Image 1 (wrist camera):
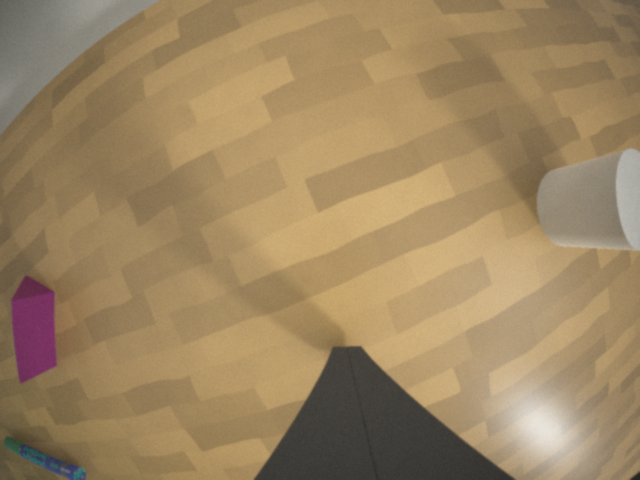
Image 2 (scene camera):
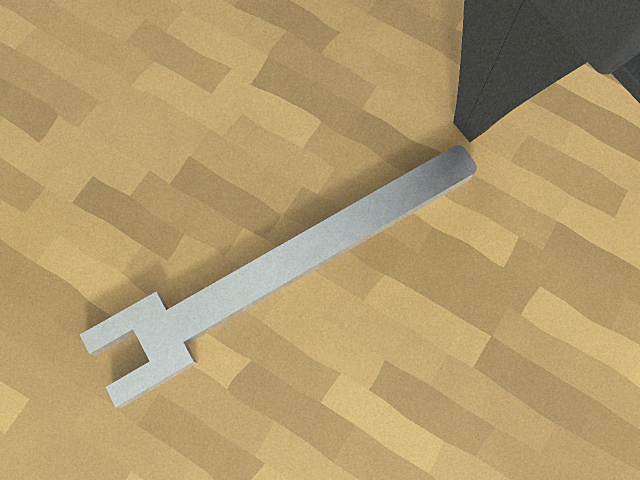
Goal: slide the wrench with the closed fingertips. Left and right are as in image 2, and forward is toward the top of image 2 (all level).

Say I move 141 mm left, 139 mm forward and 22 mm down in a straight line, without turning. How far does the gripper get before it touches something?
About 37 mm
